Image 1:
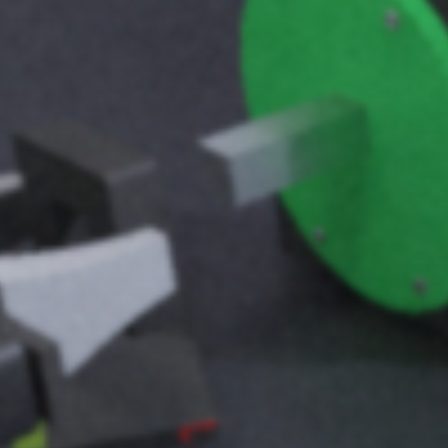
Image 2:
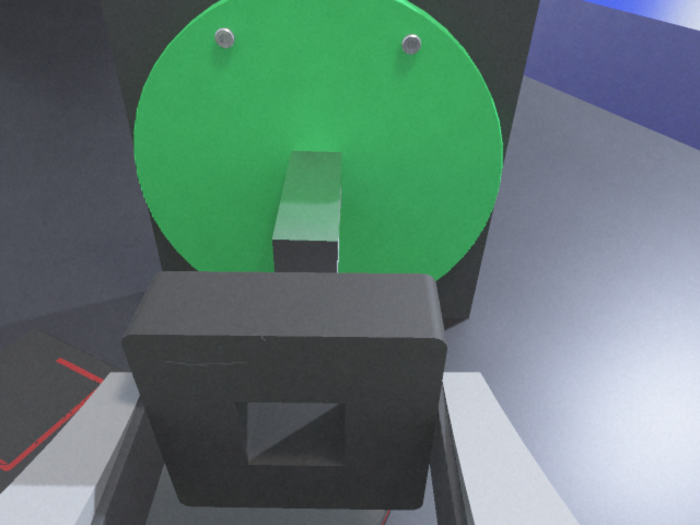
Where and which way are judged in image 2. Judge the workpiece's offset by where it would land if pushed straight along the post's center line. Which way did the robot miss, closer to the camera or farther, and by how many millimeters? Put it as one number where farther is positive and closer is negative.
+1 mm

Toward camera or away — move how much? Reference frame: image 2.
1 mm toward the camera.

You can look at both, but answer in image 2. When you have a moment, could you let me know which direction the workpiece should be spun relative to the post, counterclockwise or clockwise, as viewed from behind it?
Clockwise

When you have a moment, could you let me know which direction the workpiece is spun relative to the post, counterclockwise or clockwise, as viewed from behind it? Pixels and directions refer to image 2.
Counterclockwise

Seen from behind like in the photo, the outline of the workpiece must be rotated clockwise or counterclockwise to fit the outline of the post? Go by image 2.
clockwise

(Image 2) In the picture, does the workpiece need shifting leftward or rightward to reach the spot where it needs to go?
It needs shifting leftward.
